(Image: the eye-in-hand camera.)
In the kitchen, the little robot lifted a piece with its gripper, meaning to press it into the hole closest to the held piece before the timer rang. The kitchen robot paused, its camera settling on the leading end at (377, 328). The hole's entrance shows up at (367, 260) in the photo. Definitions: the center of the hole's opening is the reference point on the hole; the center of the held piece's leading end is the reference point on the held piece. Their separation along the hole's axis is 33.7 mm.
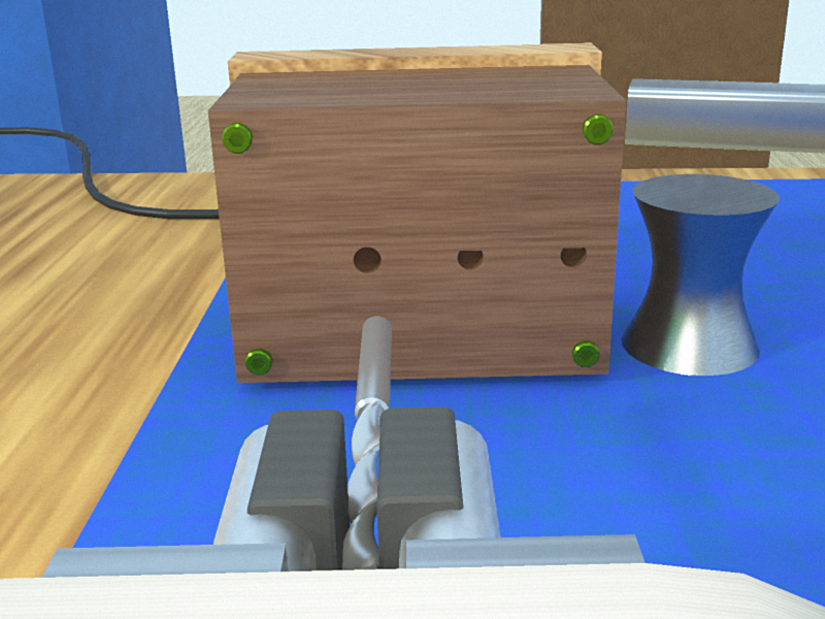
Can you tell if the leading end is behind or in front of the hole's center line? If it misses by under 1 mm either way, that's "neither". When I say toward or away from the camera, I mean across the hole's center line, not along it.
neither
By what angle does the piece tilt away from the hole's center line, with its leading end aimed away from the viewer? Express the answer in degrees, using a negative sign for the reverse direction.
0
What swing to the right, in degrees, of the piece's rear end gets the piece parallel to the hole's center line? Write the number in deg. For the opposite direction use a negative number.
0
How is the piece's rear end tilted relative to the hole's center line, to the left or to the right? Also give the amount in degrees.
0°
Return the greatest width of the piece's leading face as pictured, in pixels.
23 px
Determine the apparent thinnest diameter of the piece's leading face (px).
21 px
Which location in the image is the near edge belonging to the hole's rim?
(368, 247)
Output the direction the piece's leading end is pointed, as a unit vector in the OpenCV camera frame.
[-0.01, -0.40, 0.92]
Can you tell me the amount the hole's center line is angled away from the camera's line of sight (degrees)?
21°
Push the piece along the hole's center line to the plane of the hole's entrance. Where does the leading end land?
(381, 262)
